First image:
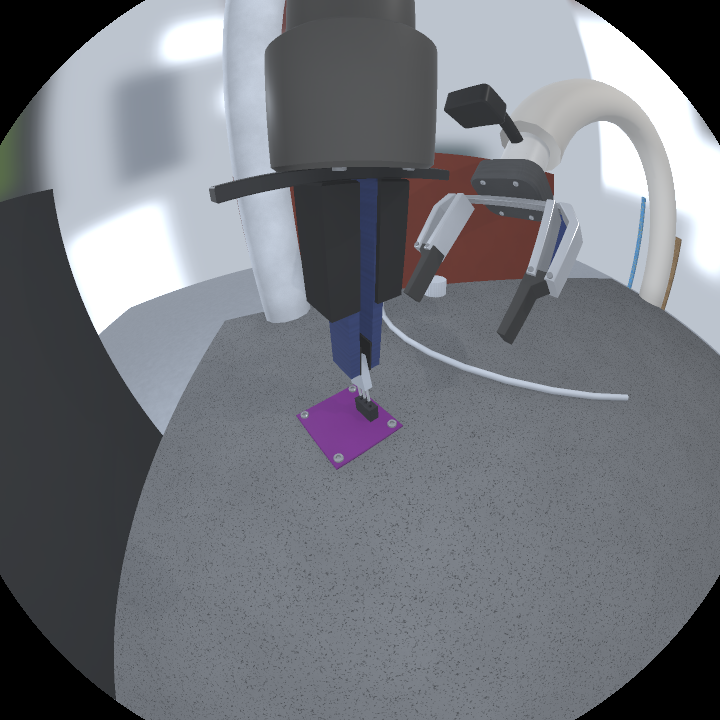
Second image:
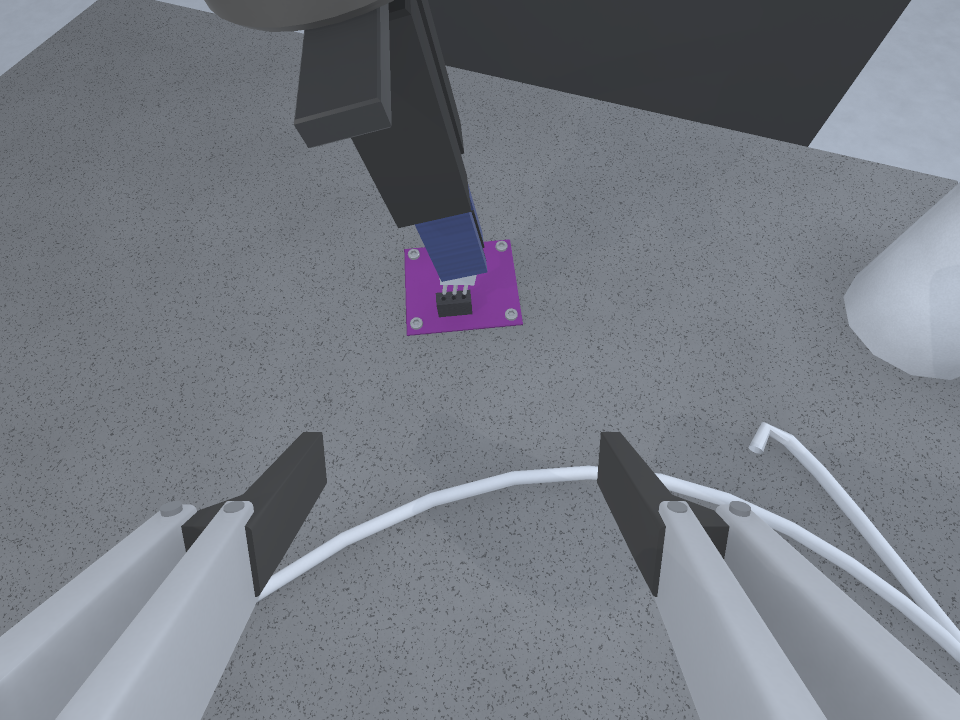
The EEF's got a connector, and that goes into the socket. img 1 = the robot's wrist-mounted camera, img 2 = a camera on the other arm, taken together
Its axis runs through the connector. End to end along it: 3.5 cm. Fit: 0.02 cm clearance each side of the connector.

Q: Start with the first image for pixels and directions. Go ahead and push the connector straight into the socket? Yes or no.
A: No. Swing the connector's back end 5° right and 9° toward the camera, pivoting on its bottom. Shift the connector 0.1 cm toward the camera. Then guide it straight in.
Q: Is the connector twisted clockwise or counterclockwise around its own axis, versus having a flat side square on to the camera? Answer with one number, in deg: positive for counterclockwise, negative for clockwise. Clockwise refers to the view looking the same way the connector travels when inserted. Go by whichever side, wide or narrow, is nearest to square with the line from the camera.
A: 28
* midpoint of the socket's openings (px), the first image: [365, 402]
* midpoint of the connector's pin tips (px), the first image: [364, 397]
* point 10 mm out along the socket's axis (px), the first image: [364, 391]
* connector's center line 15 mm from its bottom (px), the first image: [360, 379]
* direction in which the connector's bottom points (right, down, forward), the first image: [0.20, 0.87, 0.45]
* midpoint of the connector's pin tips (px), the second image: [454, 293]
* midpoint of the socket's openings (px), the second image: [453, 297]
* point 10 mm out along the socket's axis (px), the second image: [451, 285]
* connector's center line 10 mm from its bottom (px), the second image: [456, 281]
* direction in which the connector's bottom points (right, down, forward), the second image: [-0.14, 0.44, 0.89]
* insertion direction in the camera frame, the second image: [0.04, 0.44, 0.90]
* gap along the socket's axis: 0.4 cm
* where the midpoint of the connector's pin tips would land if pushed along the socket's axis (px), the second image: [454, 297]
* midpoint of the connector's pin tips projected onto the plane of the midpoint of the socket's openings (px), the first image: [365, 401]
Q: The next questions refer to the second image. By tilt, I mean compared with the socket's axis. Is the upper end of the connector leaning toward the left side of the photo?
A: No
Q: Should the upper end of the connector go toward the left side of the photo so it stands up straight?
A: Yes
